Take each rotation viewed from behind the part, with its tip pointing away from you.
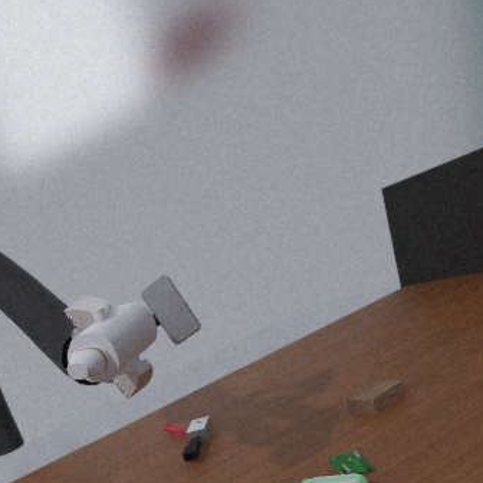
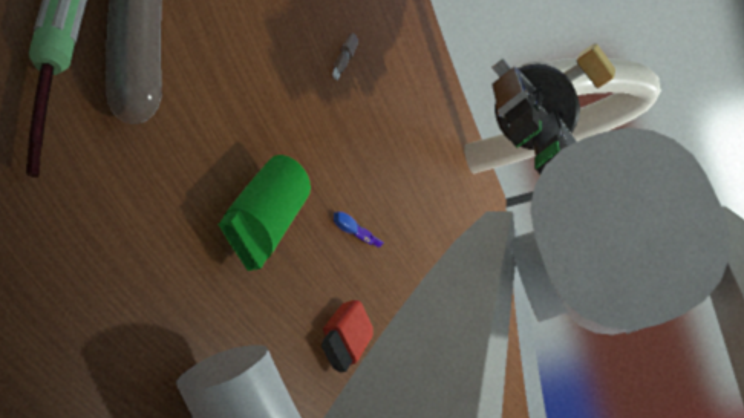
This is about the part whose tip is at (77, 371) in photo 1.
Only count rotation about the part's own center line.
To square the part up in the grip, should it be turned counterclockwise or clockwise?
Clockwise
